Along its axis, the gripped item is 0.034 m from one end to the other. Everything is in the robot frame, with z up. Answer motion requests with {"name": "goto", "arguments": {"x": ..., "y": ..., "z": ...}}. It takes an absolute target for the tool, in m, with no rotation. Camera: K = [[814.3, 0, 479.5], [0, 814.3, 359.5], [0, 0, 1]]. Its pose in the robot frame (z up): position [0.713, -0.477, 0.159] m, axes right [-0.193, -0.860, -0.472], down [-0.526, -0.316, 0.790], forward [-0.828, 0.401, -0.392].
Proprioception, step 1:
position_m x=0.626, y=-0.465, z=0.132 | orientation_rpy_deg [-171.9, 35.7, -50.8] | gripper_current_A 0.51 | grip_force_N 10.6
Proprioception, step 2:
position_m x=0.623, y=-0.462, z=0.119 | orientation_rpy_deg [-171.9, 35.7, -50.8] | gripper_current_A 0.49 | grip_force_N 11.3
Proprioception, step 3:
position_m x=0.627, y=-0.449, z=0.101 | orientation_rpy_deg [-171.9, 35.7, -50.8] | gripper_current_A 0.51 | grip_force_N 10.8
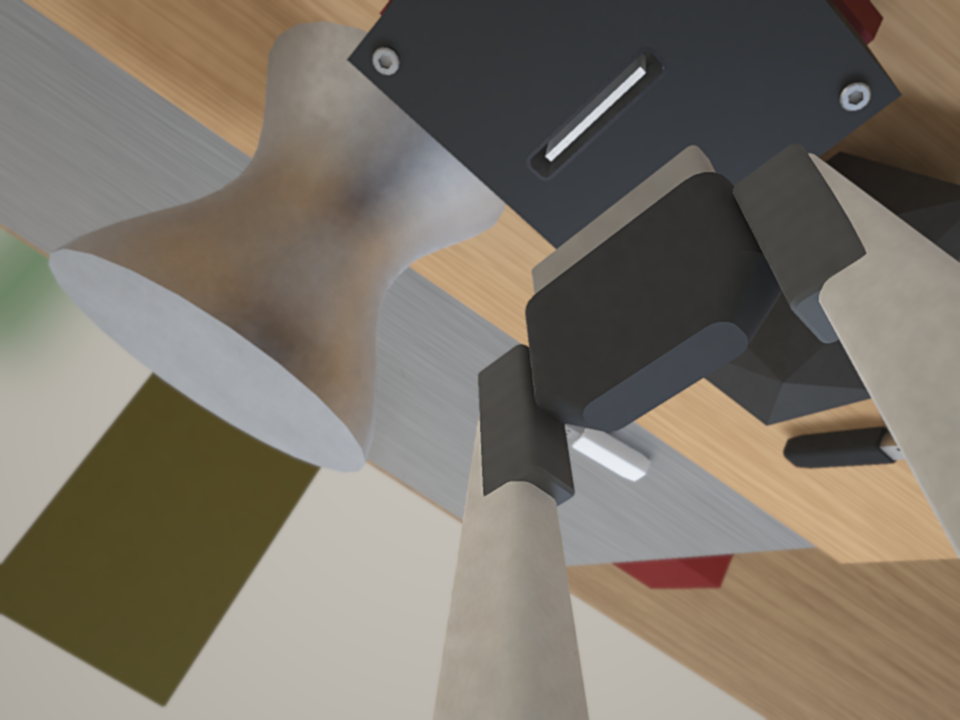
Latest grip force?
10.8 N

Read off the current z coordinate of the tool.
0.101 m

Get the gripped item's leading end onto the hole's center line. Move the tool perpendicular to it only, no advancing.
{"name": "goto", "arguments": {"x": 0.627, "y": -0.444, "z": 0.103}}

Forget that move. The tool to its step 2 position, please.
{"name": "goto", "arguments": {"x": 0.623, "y": -0.462, "z": 0.119}}

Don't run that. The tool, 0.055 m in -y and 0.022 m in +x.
{"name": "goto", "arguments": {"x": 0.649, "y": -0.504, "z": 0.101}}
